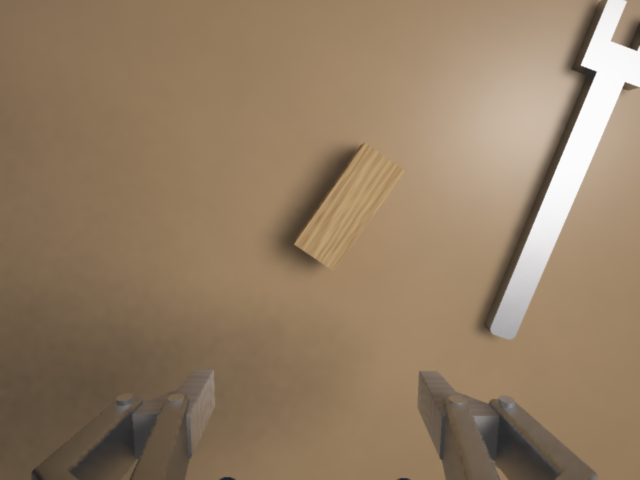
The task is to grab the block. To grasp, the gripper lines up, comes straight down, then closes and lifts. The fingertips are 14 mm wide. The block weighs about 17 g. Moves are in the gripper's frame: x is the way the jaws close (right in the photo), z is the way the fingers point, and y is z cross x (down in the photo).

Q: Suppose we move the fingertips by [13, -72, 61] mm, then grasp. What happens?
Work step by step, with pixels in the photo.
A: Open fingertips: [268, 182] and [421, 184]
Their height above the table: 11 mm
Way in: clear.
The fingers overlap it by 11 mm from their tips.
Width at the pads: 31 mm
Once gripped, the pads press on it head-on.
Weight: about 17 g
Center of mass: [347, 206], 14 mm horizontally from the middle of where it's gripped
The pads can hold that.
Answer: It's held firmly, and lifts cleanly.

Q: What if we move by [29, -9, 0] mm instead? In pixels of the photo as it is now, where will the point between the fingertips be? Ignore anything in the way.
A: [398, 365]

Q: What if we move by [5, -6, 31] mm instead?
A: [328, 339]

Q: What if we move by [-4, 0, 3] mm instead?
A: [304, 385]

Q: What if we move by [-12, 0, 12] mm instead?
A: [285, 373]

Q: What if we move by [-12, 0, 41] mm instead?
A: [290, 343]

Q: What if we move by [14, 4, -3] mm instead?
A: [356, 403]

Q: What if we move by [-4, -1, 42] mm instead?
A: [308, 341]

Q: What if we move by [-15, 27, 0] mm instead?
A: [275, 457]
